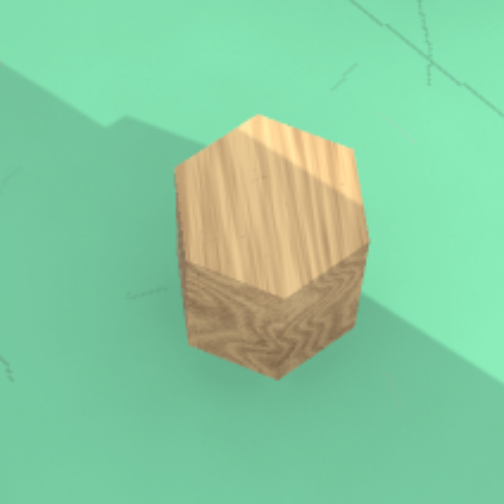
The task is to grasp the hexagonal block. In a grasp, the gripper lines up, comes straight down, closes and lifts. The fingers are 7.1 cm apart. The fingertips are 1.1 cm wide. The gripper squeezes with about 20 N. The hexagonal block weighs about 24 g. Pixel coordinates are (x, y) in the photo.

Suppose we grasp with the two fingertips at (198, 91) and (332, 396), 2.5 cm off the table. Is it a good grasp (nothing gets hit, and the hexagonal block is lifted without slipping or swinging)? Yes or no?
Yes
